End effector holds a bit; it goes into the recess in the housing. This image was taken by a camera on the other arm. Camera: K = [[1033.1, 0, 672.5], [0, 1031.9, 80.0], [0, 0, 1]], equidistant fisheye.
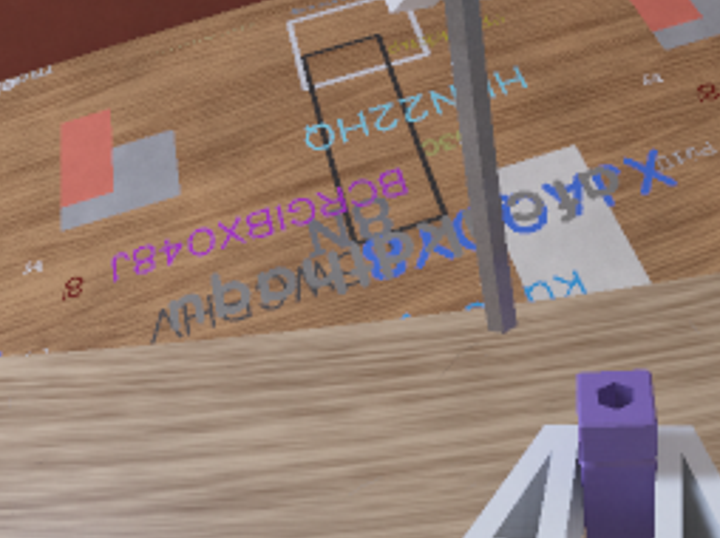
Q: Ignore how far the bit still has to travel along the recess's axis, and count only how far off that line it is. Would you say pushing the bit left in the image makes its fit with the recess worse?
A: Yes

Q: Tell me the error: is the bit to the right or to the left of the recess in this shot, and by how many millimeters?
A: To the left, 13.3 millimeters

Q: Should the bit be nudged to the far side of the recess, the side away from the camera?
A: No

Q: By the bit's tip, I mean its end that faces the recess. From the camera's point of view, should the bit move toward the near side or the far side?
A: Toward the near side.

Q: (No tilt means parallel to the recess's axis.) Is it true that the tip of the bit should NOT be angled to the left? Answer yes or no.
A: no

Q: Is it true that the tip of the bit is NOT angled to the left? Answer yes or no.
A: yes
